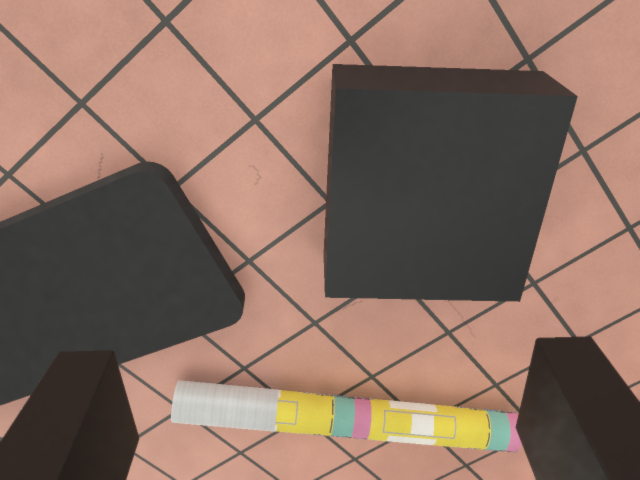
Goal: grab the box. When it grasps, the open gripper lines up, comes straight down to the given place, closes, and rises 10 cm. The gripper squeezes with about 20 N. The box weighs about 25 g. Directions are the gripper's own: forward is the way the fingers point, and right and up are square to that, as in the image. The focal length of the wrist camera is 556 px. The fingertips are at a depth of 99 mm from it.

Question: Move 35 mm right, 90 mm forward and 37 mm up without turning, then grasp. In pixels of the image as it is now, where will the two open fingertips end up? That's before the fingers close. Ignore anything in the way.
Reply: (312, 60) and (564, 52)

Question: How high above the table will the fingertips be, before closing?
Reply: 4 mm

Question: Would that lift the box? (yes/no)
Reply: yes
